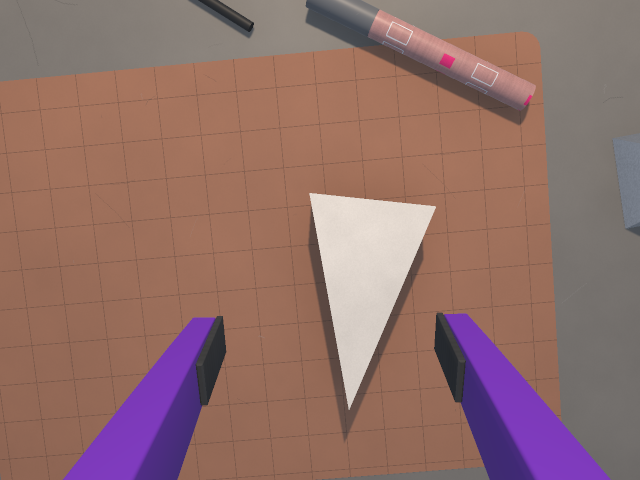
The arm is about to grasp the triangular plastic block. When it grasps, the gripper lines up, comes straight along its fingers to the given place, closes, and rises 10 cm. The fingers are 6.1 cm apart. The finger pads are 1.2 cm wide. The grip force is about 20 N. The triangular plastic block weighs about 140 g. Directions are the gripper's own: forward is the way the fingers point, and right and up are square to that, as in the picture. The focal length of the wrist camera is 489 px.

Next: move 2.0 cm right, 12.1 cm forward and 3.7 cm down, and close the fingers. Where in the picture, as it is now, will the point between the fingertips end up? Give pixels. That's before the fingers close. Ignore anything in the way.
(365, 280)

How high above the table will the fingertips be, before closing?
3.6 cm

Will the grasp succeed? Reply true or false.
true

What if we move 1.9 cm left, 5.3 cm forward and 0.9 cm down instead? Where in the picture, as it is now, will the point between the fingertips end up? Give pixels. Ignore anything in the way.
(282, 285)

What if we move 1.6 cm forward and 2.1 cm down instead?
(330, 362)
